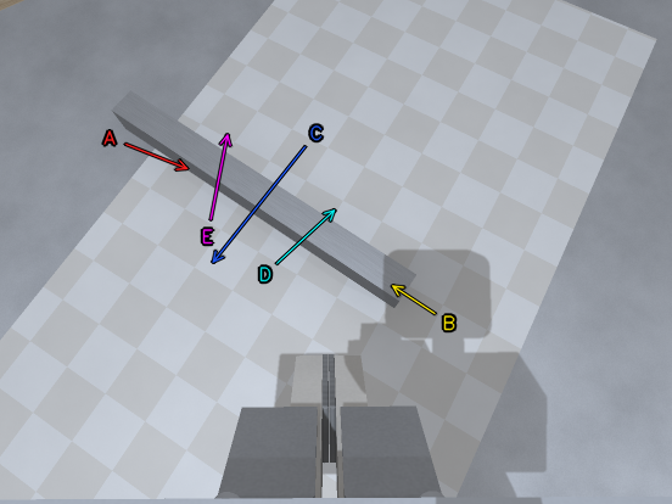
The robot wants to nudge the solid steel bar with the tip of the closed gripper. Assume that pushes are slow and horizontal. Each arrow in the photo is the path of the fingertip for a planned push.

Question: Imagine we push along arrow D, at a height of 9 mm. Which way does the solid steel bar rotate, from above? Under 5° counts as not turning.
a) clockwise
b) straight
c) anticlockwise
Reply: c
